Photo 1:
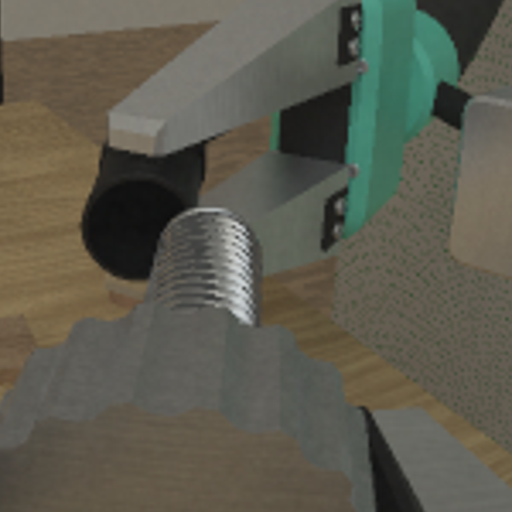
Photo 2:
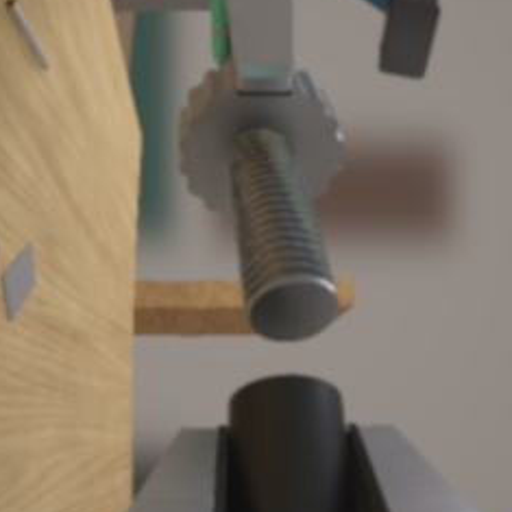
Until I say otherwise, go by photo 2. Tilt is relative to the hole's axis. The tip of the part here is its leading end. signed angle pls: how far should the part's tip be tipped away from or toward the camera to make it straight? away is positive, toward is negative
+2°
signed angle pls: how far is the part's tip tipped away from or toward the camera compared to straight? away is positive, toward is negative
-2°
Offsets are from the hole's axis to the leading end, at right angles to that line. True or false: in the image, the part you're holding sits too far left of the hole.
False
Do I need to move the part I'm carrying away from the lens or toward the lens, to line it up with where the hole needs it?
I need to move it away from the lens.
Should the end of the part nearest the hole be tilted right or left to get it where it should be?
left
